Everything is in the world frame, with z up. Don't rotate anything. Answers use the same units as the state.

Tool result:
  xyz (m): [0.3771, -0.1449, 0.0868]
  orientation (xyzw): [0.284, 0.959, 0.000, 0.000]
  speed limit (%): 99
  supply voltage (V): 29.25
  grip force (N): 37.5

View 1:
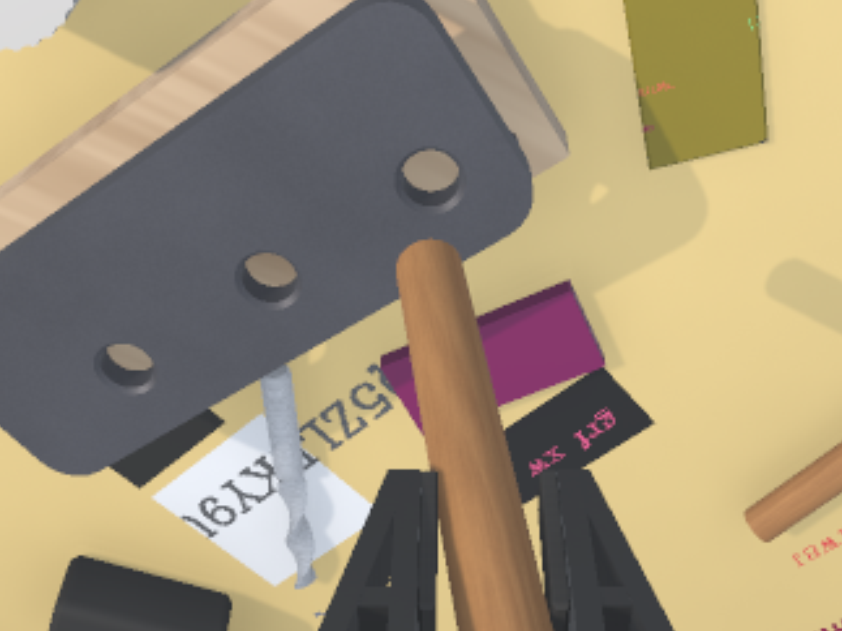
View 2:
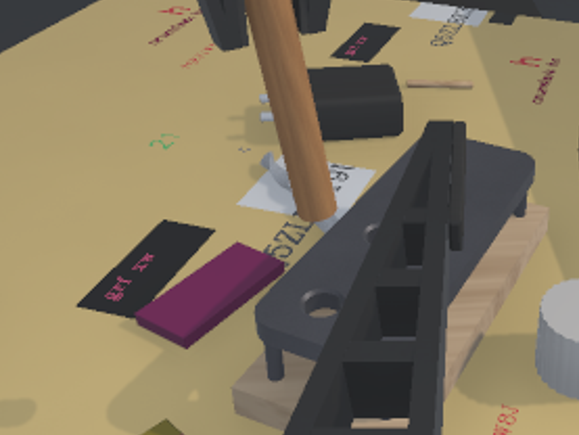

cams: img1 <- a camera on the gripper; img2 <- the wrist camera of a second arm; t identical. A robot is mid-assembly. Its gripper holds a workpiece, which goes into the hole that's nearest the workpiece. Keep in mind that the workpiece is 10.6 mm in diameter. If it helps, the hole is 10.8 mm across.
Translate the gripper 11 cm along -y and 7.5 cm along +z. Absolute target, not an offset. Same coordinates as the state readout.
[0.3771, -0.2549, 0.1618]

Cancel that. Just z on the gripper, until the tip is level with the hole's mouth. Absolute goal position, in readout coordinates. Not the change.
[0.3771, -0.1449, 0.0534]
